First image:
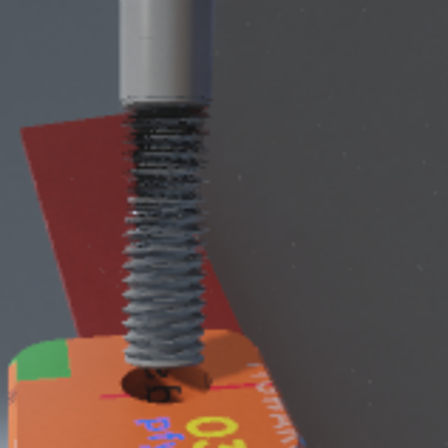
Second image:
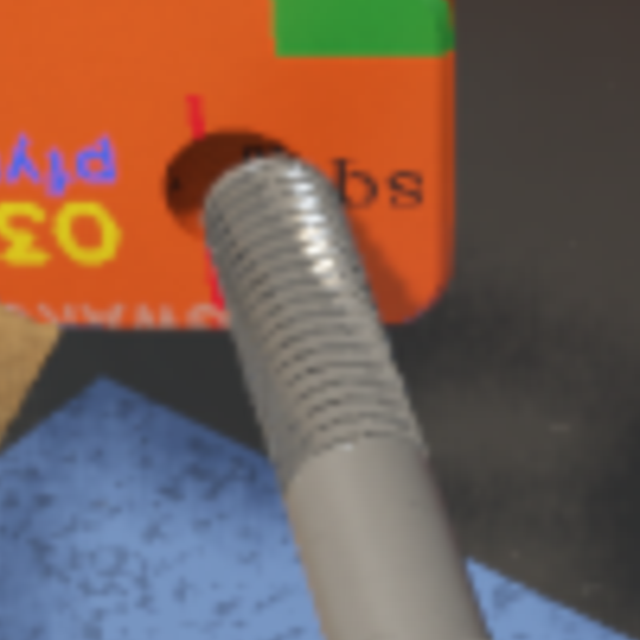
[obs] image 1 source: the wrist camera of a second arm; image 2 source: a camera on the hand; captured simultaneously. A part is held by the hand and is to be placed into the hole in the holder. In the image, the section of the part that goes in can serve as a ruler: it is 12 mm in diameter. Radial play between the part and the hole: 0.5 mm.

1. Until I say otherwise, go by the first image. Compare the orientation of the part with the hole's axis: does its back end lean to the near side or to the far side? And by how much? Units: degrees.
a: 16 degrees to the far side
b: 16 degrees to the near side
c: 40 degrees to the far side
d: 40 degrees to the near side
a

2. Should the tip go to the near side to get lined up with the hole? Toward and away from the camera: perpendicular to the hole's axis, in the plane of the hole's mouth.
yes

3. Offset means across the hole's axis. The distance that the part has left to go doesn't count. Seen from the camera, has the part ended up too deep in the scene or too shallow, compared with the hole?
Too deep

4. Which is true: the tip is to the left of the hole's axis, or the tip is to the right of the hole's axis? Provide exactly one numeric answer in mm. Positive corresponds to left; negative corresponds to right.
0.3

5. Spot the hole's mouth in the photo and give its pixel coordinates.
[166, 382]

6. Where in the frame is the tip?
[164, 361]

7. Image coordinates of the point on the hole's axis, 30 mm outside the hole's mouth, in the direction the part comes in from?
[162, 155]

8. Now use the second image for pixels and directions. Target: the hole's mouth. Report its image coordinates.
[240, 194]

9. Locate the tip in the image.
[268, 209]

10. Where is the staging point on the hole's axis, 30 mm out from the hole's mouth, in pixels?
[214, 442]

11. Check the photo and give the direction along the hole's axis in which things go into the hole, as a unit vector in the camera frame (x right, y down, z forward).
[0.00, -0.81, 0.59]

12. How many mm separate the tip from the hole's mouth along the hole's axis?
1.9 mm

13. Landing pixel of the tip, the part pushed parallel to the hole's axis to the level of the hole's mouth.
[270, 194]

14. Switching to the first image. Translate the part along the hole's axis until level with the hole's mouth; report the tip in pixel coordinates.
[164, 374]
